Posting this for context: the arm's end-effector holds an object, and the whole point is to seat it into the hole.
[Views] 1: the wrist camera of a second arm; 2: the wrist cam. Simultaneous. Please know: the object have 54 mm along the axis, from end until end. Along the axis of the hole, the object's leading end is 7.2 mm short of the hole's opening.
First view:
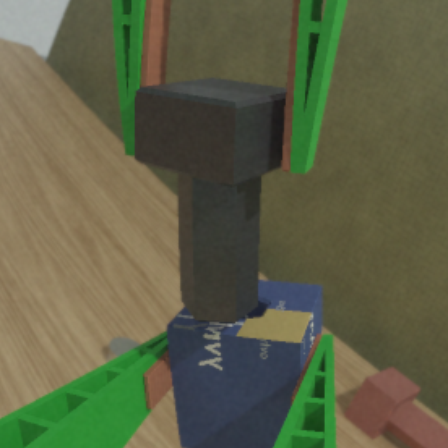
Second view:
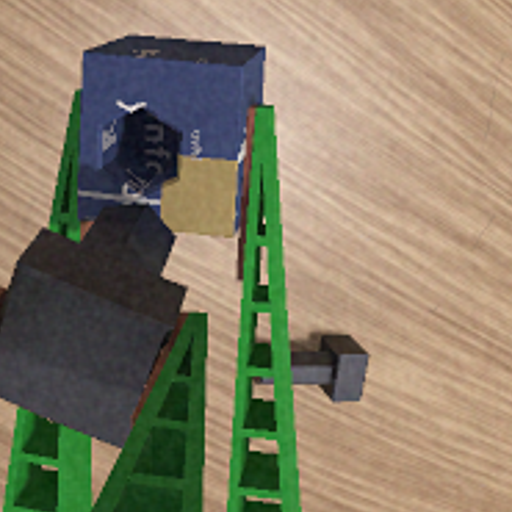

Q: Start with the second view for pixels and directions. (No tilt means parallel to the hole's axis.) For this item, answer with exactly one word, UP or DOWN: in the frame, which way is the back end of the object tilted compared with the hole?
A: DOWN
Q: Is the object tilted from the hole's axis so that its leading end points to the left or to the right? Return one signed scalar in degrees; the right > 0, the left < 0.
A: -3
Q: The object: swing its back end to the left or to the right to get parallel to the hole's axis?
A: left
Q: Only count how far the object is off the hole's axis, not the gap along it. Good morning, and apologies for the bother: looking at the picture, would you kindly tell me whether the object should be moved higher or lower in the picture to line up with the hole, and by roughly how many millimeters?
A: Higher, by 17.6 mm
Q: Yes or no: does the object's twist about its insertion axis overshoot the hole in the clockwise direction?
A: Yes
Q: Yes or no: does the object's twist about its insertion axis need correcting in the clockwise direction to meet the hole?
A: No
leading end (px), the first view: (219, 307)
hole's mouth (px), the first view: (235, 305)
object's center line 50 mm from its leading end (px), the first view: (221, 105)
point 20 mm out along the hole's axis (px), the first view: (233, 237)
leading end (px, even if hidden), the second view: (133, 238)
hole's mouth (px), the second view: (138, 151)
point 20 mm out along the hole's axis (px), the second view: (113, 172)
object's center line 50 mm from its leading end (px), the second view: (75, 351)
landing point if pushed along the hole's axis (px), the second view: (141, 229)
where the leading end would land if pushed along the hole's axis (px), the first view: (220, 333)
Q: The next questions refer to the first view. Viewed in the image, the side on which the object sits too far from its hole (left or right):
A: Left
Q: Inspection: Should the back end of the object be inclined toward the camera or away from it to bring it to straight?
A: The back end should be inclined 6° away from the camera.
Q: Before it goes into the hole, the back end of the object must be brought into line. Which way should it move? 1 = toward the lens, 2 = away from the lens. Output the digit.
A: 2
